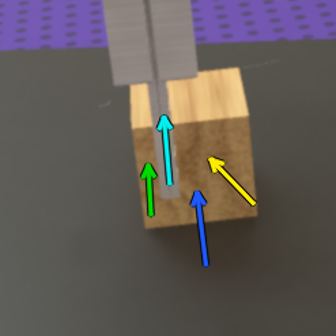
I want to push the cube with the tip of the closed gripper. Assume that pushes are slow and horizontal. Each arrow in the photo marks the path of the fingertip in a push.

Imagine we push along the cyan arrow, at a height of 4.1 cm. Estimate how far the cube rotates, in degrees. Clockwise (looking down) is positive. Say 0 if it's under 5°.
21
